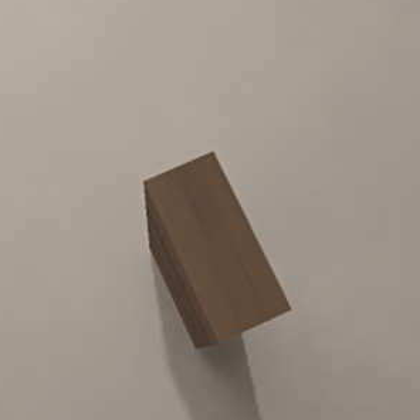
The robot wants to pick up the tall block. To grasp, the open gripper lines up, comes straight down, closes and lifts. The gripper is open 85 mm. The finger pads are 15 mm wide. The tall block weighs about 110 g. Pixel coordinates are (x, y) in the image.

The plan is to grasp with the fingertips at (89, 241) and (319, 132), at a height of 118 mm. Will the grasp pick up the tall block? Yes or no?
No
